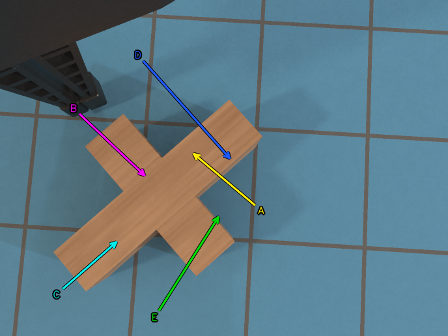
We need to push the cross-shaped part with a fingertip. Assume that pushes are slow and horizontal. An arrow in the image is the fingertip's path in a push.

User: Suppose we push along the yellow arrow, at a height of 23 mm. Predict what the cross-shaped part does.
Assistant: It slides, and turns counterclockwise by about 25° (seen from above).
